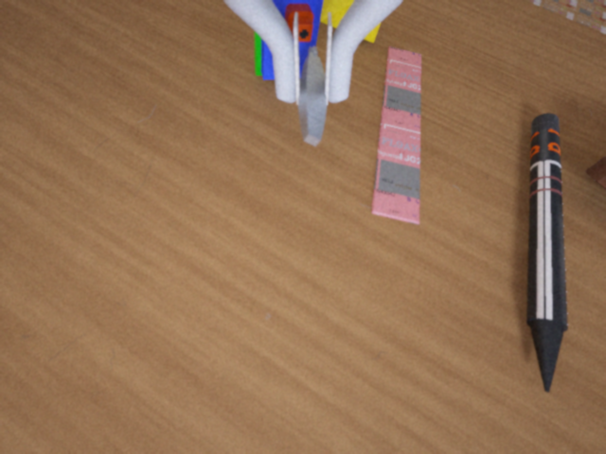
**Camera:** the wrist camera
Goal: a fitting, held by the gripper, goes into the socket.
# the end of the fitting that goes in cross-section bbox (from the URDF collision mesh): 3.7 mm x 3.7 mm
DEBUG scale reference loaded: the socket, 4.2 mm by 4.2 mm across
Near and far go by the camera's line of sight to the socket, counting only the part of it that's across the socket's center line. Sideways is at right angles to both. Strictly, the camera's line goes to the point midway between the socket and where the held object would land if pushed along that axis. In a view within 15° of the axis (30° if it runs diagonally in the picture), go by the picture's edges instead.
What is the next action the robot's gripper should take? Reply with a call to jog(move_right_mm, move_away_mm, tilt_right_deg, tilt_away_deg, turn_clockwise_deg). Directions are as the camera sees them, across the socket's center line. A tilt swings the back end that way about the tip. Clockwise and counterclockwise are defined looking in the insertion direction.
jog(-0.9, 1.6, 12, 12, -24)
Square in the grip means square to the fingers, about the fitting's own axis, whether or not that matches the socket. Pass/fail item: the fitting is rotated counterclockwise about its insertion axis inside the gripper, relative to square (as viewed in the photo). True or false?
False
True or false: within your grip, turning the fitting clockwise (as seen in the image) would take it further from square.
True
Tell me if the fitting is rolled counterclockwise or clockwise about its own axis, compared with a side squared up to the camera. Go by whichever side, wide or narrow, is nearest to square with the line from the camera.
clockwise
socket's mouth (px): (304, 34)
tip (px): (312, 50)
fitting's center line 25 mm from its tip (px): (312, 84)
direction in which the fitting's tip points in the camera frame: [0.02, -0.84, 0.55]
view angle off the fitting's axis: 28°
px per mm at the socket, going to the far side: 2.1
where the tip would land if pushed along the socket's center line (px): (304, 29)
